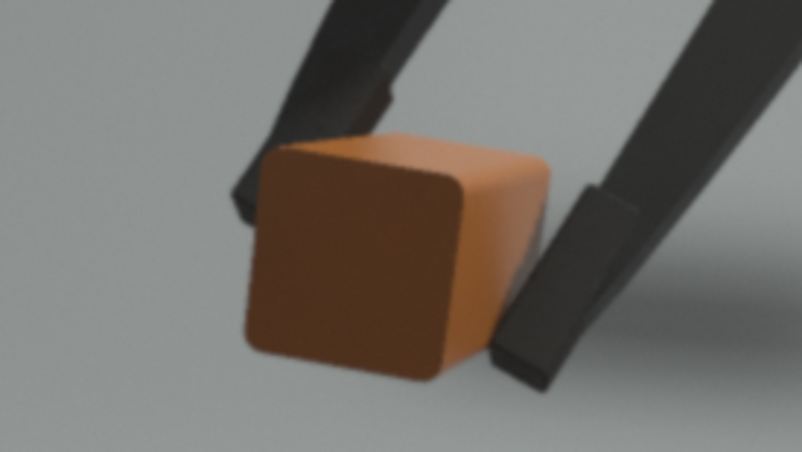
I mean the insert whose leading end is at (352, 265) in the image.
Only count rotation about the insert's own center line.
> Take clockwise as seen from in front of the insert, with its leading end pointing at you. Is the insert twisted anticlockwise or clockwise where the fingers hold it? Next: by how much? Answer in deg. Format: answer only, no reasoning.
20° anticlockwise
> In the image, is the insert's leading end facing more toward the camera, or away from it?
Toward
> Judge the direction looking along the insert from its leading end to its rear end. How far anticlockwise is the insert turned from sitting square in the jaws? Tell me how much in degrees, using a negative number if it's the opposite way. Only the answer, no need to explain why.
20
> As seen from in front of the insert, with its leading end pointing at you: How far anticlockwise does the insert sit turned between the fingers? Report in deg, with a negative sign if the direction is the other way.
20
